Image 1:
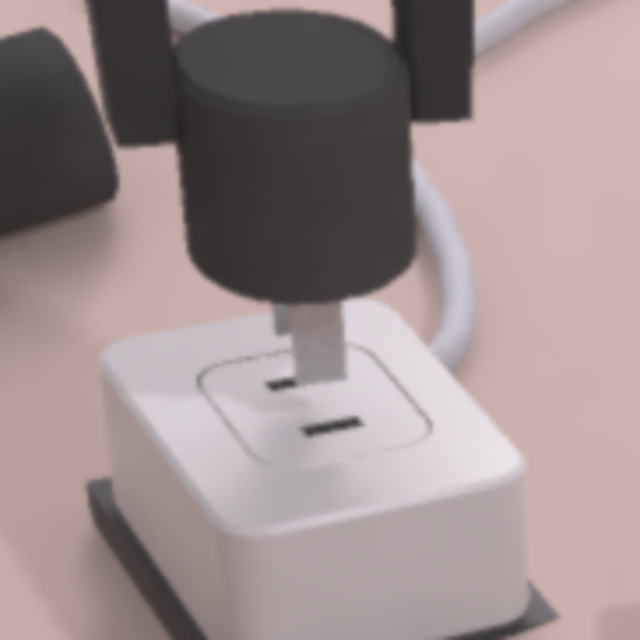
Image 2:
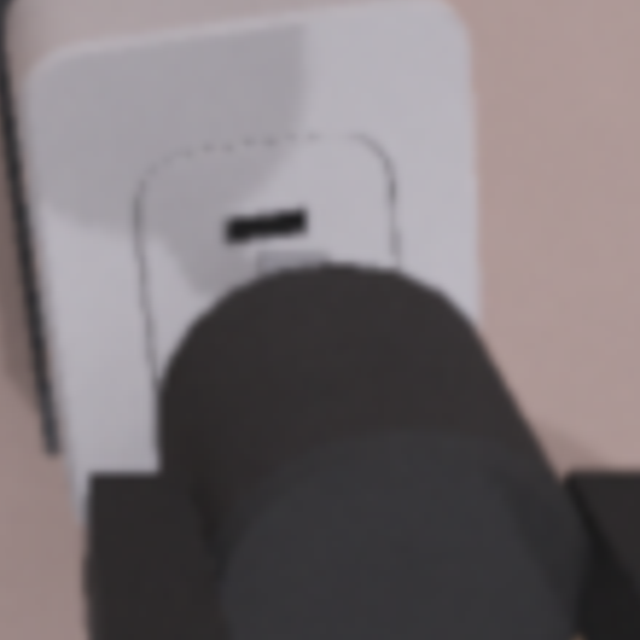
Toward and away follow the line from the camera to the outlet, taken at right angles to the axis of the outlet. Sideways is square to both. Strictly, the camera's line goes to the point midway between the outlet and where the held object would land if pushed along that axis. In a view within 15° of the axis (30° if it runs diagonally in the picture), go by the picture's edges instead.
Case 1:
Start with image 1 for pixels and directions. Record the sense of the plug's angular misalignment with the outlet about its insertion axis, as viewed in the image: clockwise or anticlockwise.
clockwise

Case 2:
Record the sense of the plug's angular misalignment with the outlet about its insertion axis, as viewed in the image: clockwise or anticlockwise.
clockwise

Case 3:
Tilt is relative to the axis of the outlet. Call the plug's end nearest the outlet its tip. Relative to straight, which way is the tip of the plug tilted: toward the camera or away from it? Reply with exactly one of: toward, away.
away

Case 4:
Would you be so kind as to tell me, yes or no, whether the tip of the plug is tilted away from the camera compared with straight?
Yes
